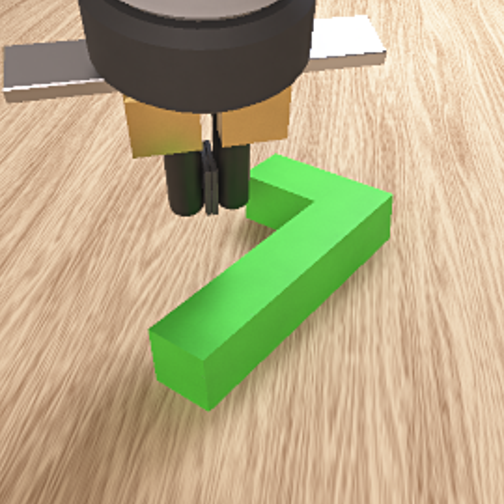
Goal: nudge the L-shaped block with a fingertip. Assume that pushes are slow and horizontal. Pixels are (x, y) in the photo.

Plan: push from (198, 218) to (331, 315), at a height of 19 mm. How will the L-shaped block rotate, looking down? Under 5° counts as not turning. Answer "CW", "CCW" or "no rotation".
CCW
